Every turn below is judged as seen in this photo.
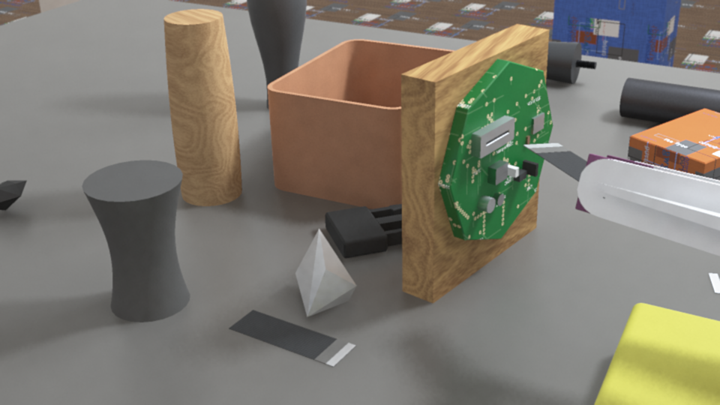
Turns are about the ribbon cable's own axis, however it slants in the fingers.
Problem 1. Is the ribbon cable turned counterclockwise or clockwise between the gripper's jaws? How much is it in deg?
15.7° counterclockwise
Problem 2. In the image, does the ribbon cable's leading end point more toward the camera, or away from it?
away
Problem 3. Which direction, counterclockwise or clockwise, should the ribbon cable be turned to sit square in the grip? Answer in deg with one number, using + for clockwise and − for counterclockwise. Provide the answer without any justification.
15.7
